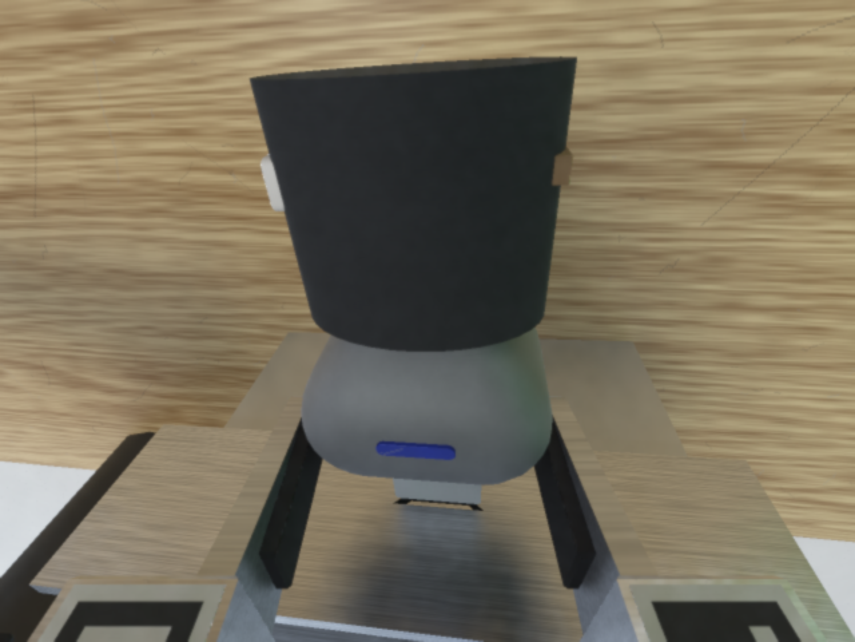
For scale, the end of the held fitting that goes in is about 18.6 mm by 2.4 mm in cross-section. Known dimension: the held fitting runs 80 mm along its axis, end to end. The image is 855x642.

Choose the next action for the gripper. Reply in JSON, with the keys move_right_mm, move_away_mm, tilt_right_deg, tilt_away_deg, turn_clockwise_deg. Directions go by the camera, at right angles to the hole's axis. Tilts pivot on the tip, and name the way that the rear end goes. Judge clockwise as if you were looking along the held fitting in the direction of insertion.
{"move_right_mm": -0.1, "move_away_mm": -0.1, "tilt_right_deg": 0, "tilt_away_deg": 0, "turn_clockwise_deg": 0}
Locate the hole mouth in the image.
(438, 500)
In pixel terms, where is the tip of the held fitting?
(438, 496)
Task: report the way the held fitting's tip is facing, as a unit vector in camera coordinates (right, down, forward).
[0.06, 0.82, 0.57]
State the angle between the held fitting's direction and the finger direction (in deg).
90.7
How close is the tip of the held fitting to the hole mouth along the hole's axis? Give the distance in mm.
1.7 mm
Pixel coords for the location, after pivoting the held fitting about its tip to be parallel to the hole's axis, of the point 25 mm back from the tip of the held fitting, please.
(432, 418)
